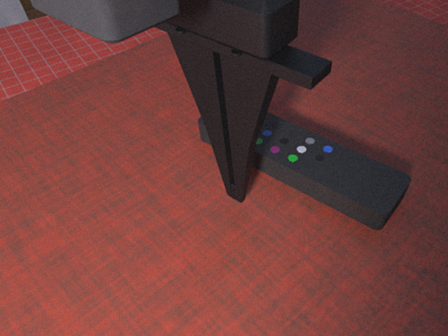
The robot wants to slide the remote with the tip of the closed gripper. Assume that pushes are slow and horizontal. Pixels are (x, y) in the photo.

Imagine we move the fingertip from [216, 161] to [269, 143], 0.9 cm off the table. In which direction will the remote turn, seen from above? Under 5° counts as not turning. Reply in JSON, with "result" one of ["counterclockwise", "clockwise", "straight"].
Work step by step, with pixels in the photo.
In the photo, it goes mostly right.
The center of mass is at [296, 156].
The push's line passes above the center of mass.
Pushing right, above the center of mass, turns it clockwise.
Answer: {"result": "clockwise"}
